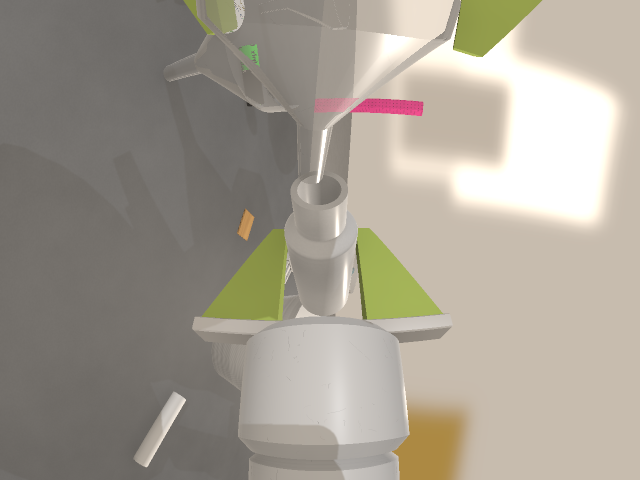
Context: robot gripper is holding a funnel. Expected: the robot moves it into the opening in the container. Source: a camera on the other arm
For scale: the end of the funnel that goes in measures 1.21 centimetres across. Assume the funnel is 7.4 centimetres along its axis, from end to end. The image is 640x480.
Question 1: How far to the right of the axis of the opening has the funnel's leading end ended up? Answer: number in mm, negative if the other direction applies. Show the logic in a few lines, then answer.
Tip at (310, 175), opening at (319, 189)
Gap along the axis ≈ 0.8 mm
Pushed straight in, it lands at (310, 176)
Its miss has a component of 7.8 px to the left
Scale that way ≈ 2.6 px/mm
Offset = 7.8 / 2.6 = 3.0 mm
=> -3.0
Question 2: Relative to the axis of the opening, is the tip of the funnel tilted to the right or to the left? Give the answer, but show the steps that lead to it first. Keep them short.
Tip at (310, 175)
50 mm back along its center line: (321, 50)
If it were straight, that would be at (301, 47)
The difference has a component of 19.6 px to the right
At about 3.58 px/mm, that's 19.6 / 3.58 = 5.5 mm
Its back end leans asin(5.5 / 50) = 6° that way, so its tip points to the left
=> Left
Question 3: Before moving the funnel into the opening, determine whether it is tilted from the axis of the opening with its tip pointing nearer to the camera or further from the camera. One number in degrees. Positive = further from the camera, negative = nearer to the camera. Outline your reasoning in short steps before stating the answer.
Tip at (310, 175)
50 mm back along its center line: (321, 50)
If it were straight, that would be at (301, 47)
The difference has a component of 2.2 px nearer to the camera
At about 0.75 px/mm, that's 2.2 / 0.75 = 2.9 mm
Its back end leans asin(2.9 / 50) = 3° that way, so its tip points further from the camera
=> +3
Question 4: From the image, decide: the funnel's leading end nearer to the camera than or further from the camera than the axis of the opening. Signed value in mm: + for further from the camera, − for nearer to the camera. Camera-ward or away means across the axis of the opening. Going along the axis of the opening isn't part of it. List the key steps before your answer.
Tip at (310, 175), opening at (319, 189)
Gap along the axis ≈ 0.8 mm
Pushed straight in, it lands at (310, 176)
Its miss has a component of 12.8 px further from the camera
Scale that way ≈ 1.73 px/mm
Offset = 12.8 / 1.73 = 7.4 mm
=> +7.4
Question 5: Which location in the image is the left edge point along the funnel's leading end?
(298, 175)
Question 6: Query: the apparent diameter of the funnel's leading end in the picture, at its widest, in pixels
25
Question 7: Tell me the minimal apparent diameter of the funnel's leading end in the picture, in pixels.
17
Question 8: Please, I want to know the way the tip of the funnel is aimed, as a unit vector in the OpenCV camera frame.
[-0.08, 0.53, 0.84]
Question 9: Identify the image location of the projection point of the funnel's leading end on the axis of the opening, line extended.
(319, 187)
